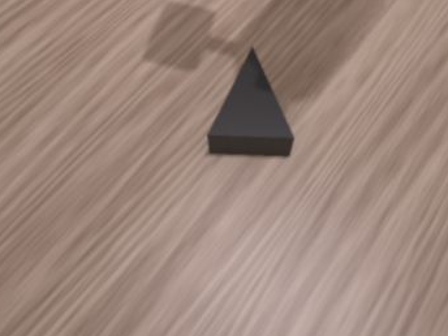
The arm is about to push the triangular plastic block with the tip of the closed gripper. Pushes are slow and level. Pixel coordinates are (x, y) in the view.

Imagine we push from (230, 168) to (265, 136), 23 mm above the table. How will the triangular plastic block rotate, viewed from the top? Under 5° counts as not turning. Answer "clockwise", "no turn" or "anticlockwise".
anticlockwise
